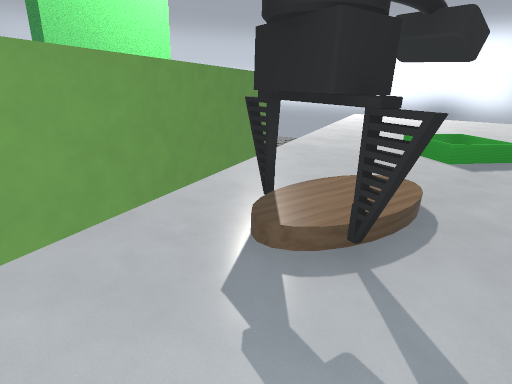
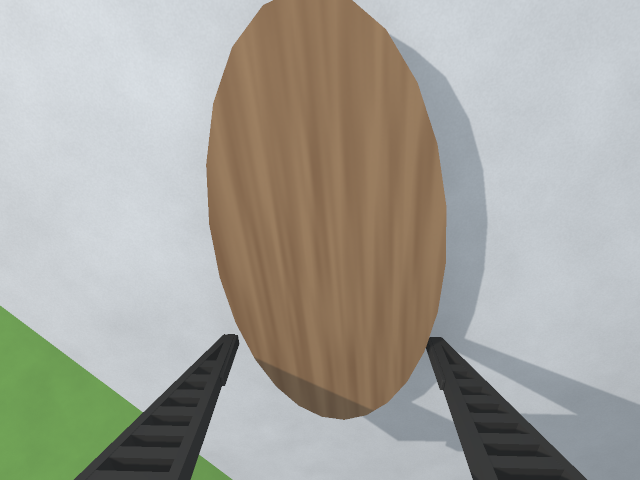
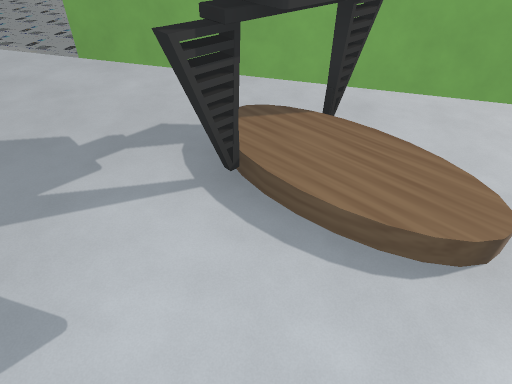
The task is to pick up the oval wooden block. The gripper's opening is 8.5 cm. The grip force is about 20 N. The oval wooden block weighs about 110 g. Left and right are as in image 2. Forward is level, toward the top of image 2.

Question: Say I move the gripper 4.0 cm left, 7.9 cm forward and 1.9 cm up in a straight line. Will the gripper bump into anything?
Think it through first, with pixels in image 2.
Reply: Path of the gripper's tip: (331, 340) to (203, 183)
Height above the table: 0.8 cm to 2.7 cm
After 0.6 cm, a finger hits the oval wooden block at (427, 341).
Answer: Yes
